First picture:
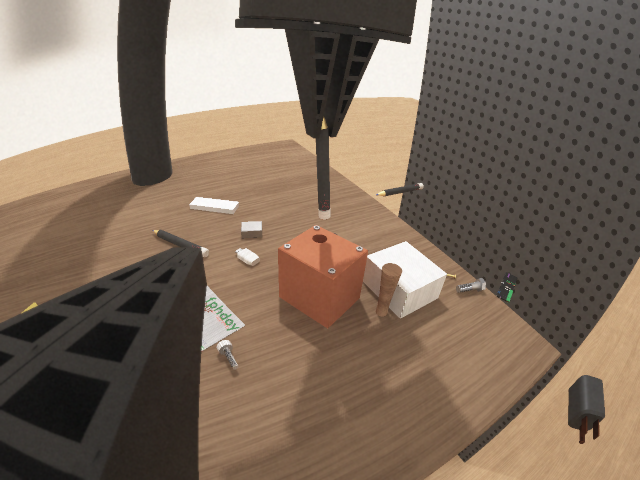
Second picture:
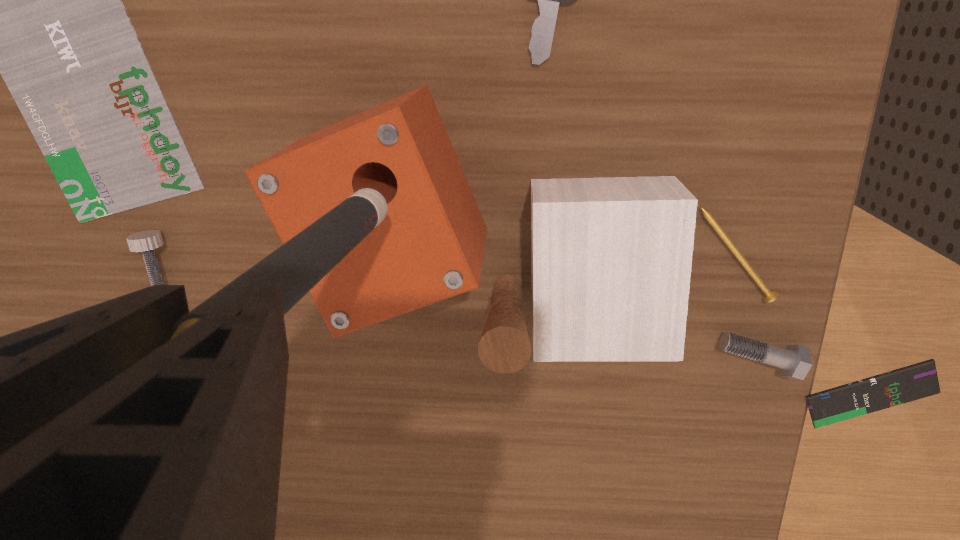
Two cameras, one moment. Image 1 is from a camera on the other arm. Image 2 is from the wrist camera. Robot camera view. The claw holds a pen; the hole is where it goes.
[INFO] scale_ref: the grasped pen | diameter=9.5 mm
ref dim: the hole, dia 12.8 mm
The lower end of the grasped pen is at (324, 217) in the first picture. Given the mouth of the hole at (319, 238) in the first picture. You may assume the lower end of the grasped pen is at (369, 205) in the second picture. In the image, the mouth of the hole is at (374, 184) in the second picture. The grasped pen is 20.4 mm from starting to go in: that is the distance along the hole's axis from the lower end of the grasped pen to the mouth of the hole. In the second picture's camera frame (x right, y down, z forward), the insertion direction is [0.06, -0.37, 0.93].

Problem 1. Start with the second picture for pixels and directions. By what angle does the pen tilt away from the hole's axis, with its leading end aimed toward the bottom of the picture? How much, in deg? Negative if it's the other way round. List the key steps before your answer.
Leading end at (369, 205)
50 mm back along its center line: (283, 278)
If it were straight, that would be at (308, 285)
The difference has a component of 6.4 px toward the top of the picture
At about 5.28 px/mm, that's 6.4 / 5.28 = 1.2 mm
Its rear end leans asin(1.2 / 50) = 1° that way, so its leading end points toward the bottom of the picture
=> 1
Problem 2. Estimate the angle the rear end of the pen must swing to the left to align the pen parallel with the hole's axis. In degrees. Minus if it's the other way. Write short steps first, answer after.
Leading end at (369, 205)
50 mm back along its center line: (283, 278)
If it were straight, that would be at (308, 285)
The difference has a component of 24.4 px to the left
At about 5.6 px/mm, that's 24.4 / 5.6 = 4.4 mm
Its rear end leans asin(4.4 / 50) = 5° that way, so its leading end points to the right
=> -5
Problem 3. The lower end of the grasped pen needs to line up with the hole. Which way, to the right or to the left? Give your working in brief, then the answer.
Leading end at (369, 205), hole at (374, 184)
Gap along the axis ≈ 20.4 mm
Pushed straight in, it lands at (385, 185)
Its miss has a component of 11.3 px to the right
Scale that way ≈ 3.56 px/mm
Offset = 11.3 / 3.56 = 3.2 mm
=> left
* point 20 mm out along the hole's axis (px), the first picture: (321, 218)
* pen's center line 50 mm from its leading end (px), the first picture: (322, 160)
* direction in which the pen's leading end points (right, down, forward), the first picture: [0.03, 0.80, 0.60]
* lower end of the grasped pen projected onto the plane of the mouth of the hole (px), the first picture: (323, 237)
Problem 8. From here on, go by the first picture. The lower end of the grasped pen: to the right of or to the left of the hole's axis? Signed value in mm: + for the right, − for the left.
2.7
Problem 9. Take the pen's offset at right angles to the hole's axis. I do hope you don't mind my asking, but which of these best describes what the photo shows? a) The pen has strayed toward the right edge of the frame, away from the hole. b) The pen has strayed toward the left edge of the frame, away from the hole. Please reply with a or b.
a
